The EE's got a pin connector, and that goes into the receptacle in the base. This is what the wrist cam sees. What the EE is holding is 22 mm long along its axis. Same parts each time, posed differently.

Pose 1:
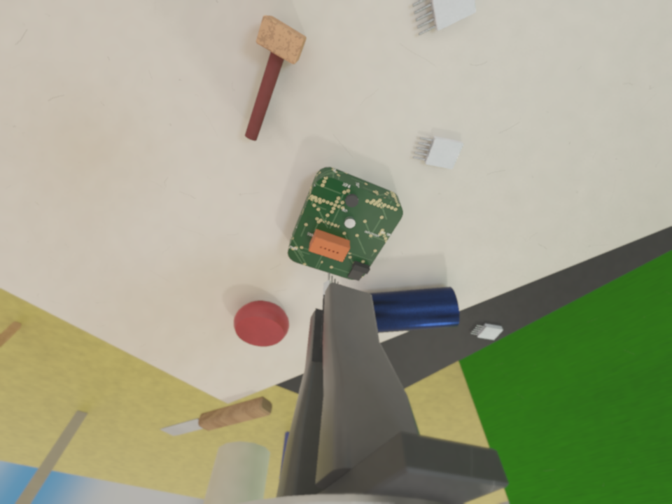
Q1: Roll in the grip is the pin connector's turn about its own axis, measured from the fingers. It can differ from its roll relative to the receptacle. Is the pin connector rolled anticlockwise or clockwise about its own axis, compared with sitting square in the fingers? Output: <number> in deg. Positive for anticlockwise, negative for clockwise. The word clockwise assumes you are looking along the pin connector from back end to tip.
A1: -31
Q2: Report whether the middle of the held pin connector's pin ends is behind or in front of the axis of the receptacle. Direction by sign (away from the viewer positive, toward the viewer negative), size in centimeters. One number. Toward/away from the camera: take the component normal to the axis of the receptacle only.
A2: 0.11
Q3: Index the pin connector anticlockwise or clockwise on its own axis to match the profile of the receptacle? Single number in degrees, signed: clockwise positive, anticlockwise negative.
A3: -31
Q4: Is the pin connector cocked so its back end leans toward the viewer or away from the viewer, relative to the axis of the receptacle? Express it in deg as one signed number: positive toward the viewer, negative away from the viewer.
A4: 0
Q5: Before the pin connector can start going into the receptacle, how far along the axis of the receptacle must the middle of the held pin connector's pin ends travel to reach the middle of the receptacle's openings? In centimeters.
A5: 2.29 cm

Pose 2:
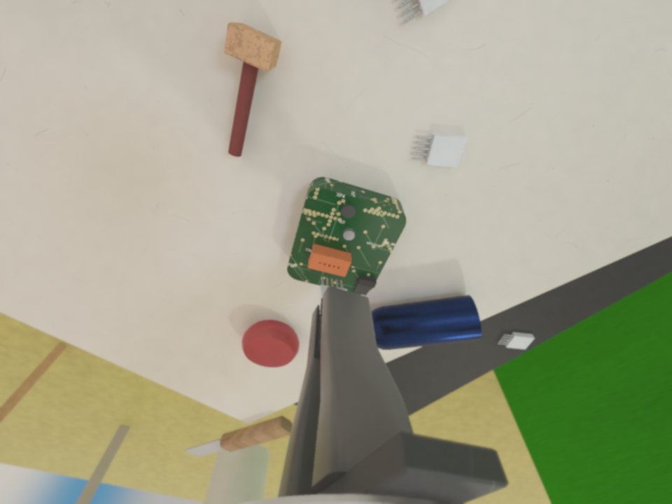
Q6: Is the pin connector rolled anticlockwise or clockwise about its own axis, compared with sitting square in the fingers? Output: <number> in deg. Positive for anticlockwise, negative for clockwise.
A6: 4
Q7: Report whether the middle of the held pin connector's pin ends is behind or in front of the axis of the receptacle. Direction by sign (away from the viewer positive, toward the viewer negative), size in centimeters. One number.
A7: 0.18
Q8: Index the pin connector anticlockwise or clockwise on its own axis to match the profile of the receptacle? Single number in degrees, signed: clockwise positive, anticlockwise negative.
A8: -1
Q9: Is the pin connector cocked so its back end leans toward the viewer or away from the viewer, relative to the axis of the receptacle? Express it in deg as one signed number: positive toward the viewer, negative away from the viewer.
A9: -1
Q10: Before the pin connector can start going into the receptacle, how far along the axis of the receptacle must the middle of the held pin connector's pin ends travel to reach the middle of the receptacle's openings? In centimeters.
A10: 0.85 cm

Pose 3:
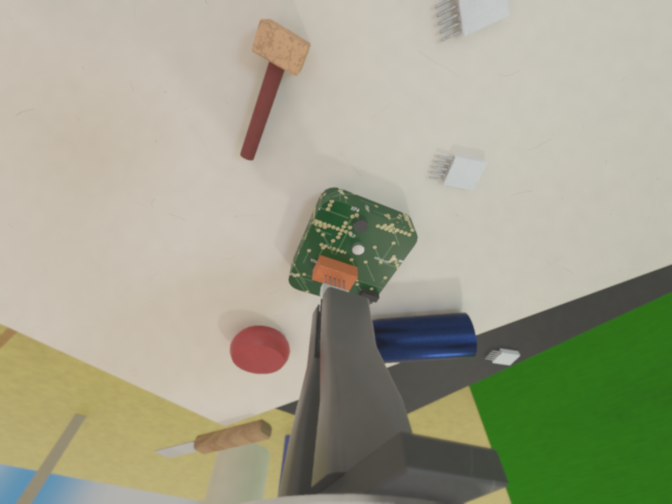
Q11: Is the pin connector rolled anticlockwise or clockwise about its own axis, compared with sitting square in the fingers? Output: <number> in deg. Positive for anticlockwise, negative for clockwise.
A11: 0
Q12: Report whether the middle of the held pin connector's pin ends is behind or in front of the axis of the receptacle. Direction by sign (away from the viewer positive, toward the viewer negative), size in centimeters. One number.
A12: 0.00
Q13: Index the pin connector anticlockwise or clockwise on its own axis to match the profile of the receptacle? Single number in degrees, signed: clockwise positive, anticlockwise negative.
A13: 0
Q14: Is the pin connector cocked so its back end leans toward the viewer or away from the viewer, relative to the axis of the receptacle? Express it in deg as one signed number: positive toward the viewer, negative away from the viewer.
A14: 0
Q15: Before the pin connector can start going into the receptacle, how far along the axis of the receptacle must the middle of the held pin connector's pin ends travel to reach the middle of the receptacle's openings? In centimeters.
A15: 0.01 cm

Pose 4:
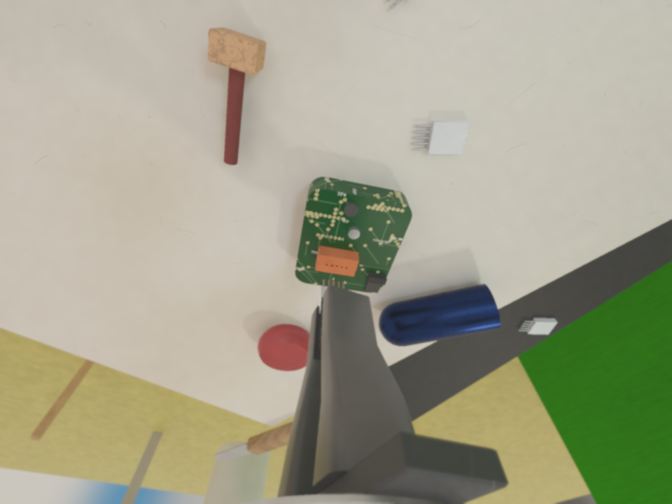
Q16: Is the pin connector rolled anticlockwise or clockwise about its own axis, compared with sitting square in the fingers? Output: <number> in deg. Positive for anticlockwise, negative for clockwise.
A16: 11
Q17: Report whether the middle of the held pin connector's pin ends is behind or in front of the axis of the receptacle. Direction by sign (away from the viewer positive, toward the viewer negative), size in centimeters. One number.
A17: 0.54
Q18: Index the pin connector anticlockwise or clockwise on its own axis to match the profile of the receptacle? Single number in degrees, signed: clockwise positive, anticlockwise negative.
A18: 0
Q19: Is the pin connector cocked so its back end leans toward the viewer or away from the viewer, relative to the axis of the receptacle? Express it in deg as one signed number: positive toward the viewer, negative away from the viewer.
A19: 5
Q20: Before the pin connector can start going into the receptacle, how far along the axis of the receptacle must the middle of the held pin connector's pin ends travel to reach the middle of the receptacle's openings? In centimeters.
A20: 0.56 cm
